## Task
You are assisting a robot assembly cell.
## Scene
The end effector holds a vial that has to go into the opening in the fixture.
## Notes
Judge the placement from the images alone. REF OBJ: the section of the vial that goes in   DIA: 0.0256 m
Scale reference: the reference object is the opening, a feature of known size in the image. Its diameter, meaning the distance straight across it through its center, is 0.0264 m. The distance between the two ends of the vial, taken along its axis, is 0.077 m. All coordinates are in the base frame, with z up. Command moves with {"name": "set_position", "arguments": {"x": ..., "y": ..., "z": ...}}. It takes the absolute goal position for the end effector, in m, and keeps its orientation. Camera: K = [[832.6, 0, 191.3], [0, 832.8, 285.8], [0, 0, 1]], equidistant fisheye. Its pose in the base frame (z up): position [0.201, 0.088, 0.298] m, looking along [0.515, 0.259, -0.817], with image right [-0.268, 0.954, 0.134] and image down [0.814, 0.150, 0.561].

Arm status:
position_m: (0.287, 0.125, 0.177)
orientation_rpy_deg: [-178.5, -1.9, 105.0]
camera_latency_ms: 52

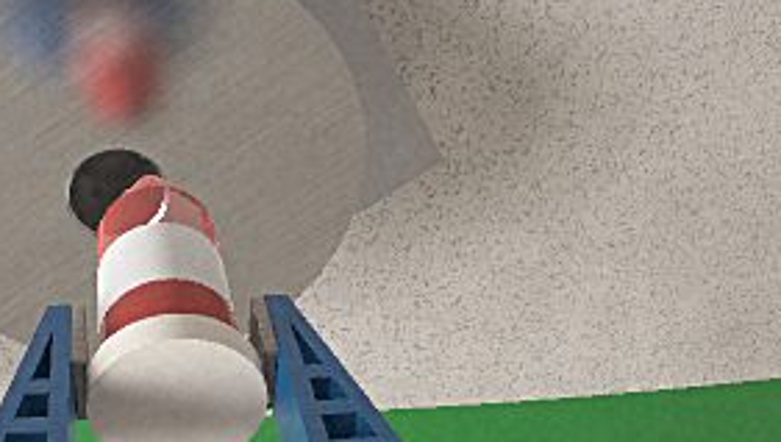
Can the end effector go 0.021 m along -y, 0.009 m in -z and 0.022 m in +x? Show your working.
Now at (0.287, 0.125, 0.177)
Move by (0.022, -0.021, -0.009)
x: 0.287 + 0.022 = 0.309
y: 0.125 - 0.021 = 0.104
z: 0.177 - 0.009 = 0.168
=> {"name": "set_position", "arguments": {"x": 0.309, "y": 0.104, "z": 0.168}}

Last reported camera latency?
52 ms
